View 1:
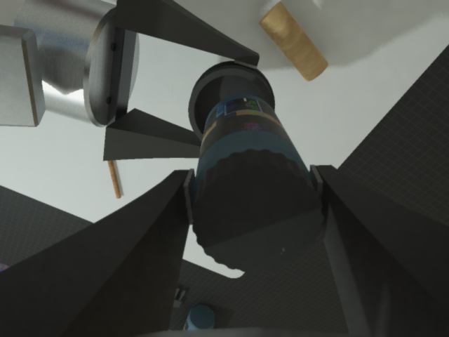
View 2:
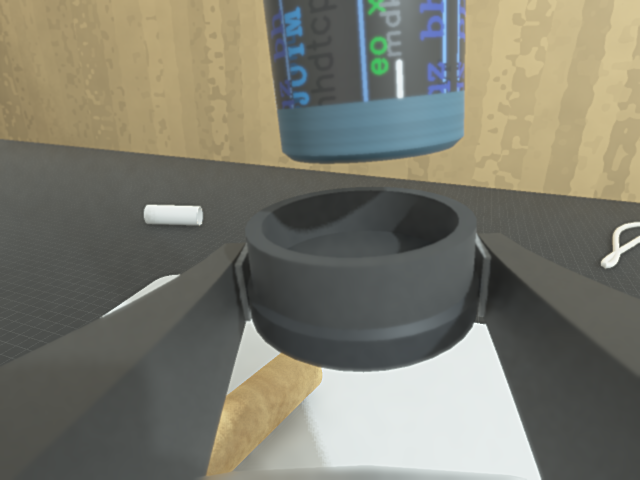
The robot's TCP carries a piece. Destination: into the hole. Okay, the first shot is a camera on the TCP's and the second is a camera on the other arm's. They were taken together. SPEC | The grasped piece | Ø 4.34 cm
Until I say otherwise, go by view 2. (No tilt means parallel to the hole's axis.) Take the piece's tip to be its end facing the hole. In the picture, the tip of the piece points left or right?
right
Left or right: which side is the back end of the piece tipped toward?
Left
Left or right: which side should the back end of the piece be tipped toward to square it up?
Right
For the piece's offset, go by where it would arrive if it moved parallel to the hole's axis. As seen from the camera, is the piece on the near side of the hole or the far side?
far
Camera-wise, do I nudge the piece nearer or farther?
nearer
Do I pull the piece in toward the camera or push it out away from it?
Pull it in toward the camera, 8.5 mm.
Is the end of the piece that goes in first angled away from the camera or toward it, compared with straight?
toward
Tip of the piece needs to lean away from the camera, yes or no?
Yes
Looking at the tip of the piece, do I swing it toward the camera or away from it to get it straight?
Away
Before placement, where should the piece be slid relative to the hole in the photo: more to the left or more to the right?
It should be slid more to the left.
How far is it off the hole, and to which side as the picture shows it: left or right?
3.6 mm to the right
